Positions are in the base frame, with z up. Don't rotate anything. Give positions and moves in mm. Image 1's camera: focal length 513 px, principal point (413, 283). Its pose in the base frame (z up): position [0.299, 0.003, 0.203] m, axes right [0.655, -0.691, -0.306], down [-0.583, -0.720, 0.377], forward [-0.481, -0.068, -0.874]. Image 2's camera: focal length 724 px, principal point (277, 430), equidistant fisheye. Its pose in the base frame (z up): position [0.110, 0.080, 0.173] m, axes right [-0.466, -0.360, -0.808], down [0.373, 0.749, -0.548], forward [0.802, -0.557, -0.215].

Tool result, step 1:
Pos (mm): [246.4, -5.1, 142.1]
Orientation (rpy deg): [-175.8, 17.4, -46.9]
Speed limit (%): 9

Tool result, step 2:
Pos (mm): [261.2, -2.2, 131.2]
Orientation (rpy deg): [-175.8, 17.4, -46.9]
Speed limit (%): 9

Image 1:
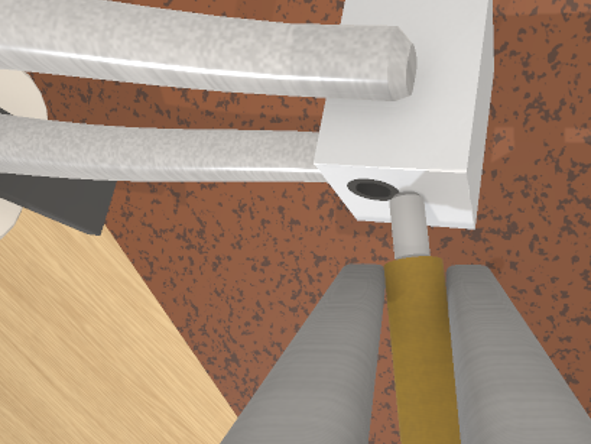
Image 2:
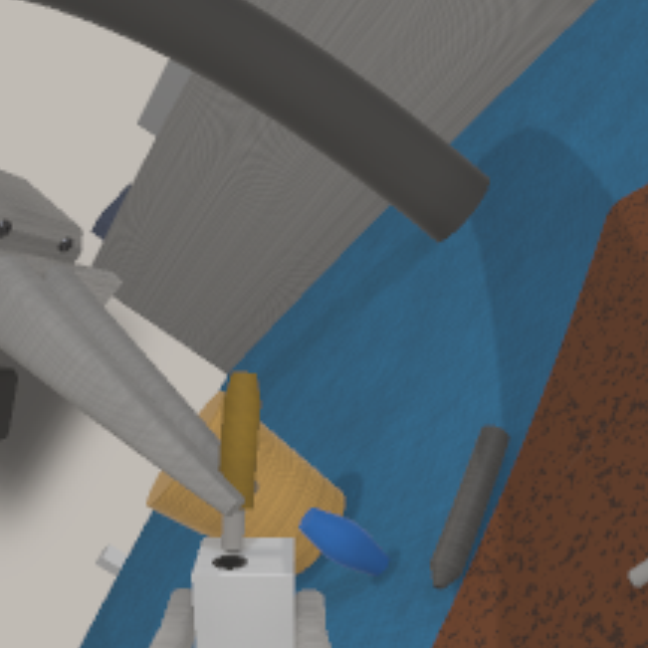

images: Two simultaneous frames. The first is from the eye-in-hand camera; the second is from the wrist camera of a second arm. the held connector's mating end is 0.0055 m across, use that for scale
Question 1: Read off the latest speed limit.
9%

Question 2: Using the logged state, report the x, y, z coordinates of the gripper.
[261.2, -2.2, 131.2]

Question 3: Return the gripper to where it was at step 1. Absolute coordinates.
[246.4, -5.1, 142.1]
